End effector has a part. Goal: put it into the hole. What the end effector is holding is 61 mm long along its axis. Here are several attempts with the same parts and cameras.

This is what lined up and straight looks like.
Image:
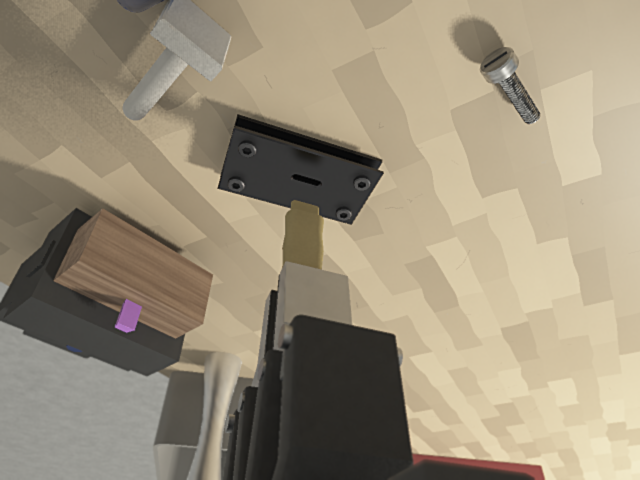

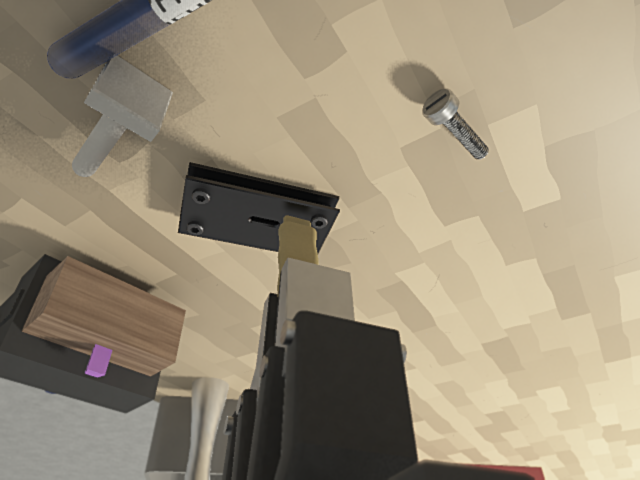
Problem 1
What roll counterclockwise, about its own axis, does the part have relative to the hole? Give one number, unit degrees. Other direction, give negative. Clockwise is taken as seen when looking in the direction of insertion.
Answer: -2.5
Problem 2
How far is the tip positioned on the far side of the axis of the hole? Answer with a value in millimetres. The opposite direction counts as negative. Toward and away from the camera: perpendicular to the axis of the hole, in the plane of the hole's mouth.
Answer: -4.3
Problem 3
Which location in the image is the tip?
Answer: x=297, y=220
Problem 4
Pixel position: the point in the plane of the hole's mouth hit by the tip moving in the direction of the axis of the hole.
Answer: x=297, y=215
